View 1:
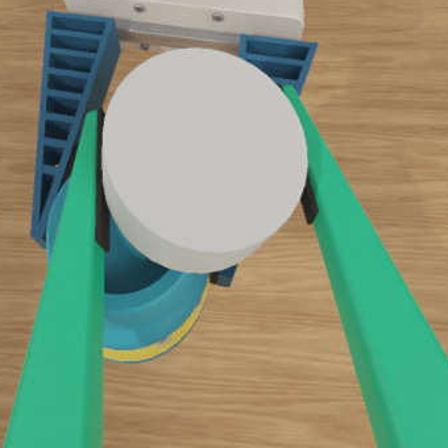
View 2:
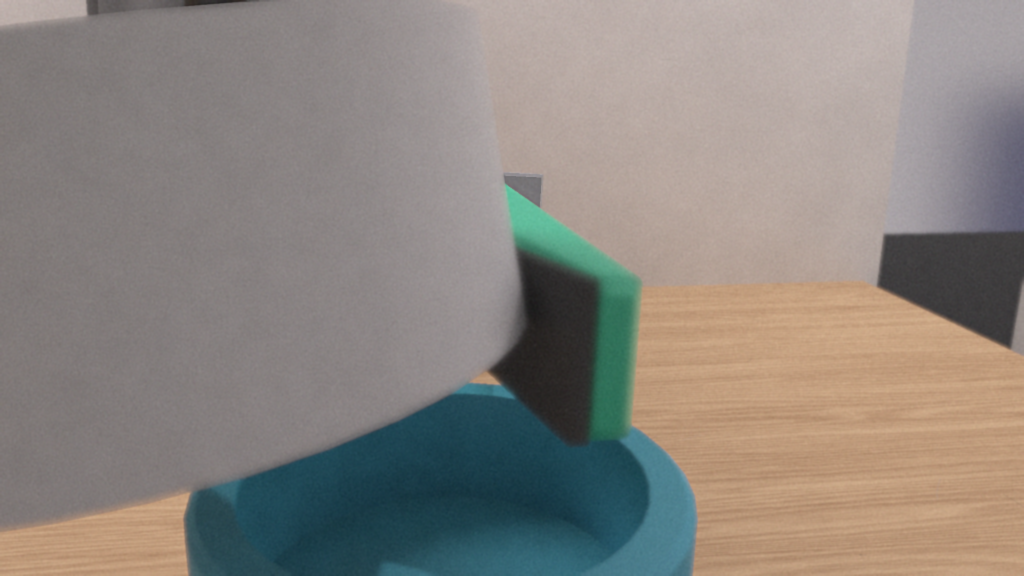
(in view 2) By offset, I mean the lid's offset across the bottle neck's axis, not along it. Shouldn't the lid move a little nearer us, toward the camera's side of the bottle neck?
No

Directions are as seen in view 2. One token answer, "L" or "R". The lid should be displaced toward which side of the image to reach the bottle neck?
R

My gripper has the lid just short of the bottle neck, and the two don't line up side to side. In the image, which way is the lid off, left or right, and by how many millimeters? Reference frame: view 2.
Left, 19 mm

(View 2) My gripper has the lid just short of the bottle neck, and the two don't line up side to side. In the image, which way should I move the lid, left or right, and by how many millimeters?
Right, 19 mm

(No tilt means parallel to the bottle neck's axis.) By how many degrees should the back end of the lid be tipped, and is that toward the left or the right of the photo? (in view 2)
9°, toward the right.

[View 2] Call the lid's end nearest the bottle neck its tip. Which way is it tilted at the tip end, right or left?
right

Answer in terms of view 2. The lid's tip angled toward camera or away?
toward
